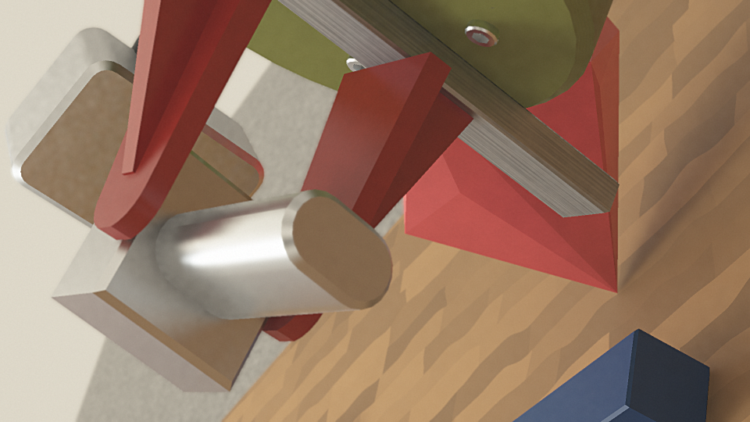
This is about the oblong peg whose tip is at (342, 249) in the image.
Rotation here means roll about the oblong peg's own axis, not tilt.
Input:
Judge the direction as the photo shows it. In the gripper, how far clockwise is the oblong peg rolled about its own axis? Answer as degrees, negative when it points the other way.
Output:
+5
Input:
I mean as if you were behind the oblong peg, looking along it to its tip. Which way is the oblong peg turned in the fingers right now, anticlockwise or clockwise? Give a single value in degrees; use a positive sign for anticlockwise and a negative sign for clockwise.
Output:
+5
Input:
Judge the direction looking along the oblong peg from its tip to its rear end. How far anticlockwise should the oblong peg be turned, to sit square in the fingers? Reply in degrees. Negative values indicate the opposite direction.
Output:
+5
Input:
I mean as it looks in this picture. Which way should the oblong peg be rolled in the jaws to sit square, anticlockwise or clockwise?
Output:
anticlockwise
